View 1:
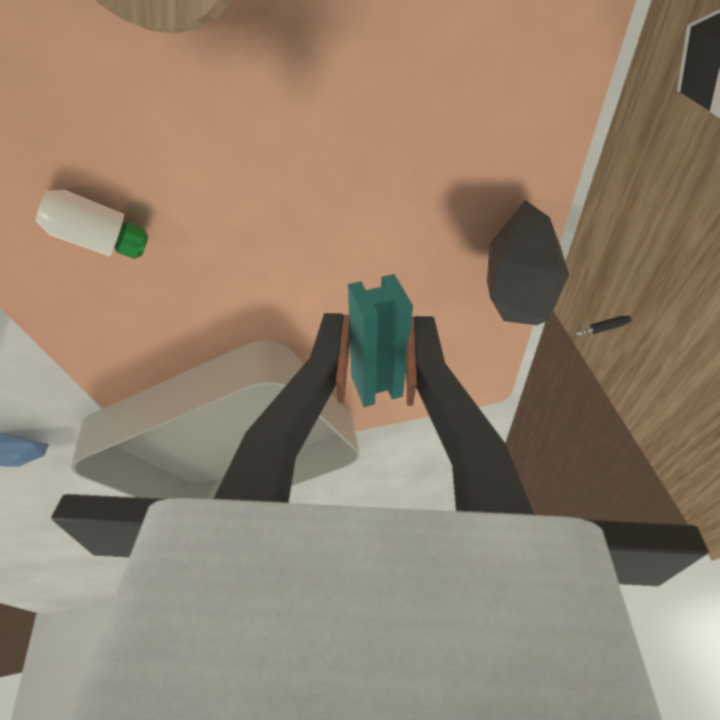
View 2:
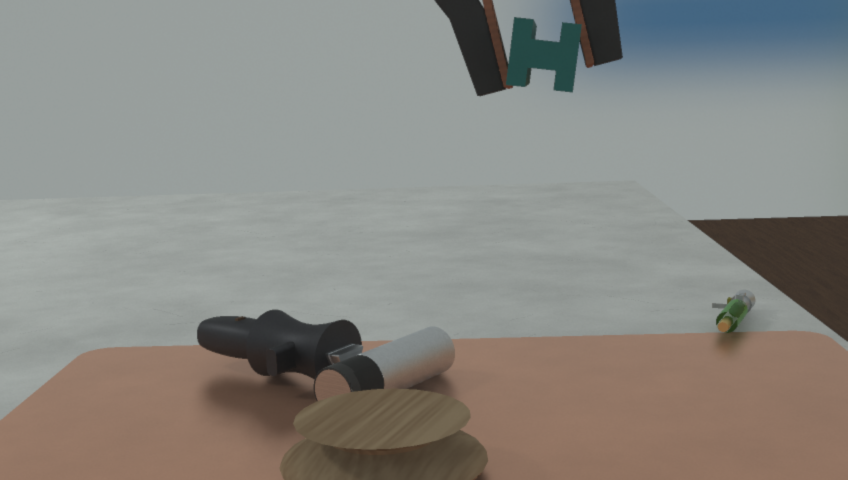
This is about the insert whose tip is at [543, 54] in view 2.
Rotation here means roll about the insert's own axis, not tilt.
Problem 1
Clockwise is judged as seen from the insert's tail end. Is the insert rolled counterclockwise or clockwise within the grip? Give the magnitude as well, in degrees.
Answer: counterclockwise, 21°
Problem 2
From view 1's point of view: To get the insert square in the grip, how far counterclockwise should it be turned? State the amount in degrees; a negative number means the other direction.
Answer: -21
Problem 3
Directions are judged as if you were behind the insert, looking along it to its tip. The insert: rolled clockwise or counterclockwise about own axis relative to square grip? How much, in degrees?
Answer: counterclockwise, 21°
